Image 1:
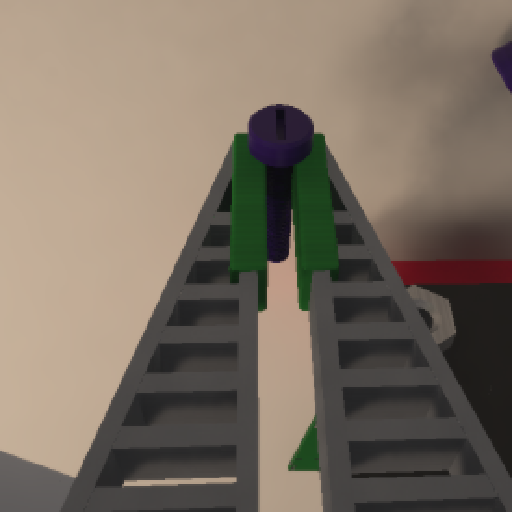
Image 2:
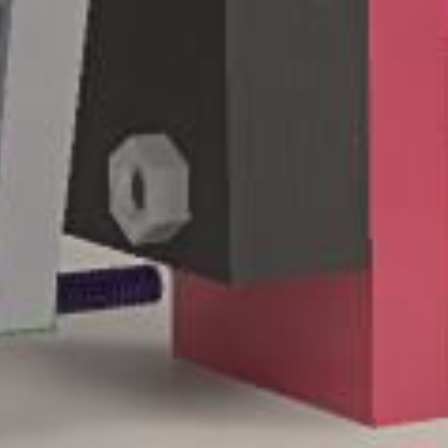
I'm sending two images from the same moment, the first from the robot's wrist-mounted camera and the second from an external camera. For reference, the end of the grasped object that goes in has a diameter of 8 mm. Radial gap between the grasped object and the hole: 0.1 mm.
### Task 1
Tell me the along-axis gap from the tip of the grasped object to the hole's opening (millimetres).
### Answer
17.2 mm
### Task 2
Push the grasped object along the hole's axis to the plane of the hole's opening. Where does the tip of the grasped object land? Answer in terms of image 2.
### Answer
[234, 274]
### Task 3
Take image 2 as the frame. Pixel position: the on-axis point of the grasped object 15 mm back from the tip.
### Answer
[81, 291]
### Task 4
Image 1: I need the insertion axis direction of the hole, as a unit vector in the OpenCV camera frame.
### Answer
[-0.04, 0.71, 0.70]
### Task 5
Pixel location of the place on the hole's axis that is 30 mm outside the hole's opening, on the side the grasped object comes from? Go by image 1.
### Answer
[441, 253]
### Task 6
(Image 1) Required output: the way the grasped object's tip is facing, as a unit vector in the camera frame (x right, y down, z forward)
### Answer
[-0.04, 0.71, 0.70]
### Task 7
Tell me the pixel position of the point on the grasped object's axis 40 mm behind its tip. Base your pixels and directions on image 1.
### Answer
[279, 147]
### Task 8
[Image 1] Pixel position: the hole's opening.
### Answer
[420, 316]
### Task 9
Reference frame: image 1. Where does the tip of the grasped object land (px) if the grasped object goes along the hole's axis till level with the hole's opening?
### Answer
[274, 287]
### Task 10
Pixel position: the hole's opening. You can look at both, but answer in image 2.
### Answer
[131, 190]
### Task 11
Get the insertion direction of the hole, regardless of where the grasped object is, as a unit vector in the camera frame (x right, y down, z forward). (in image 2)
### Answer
[0.83, -0.12, 0.55]
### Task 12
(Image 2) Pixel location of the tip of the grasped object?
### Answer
[154, 283]
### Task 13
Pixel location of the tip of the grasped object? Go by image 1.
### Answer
[275, 251]
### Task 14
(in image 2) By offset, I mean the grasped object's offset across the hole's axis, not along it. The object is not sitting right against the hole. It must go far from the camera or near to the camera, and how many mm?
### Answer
Far from the camera, by 39.6 mm.
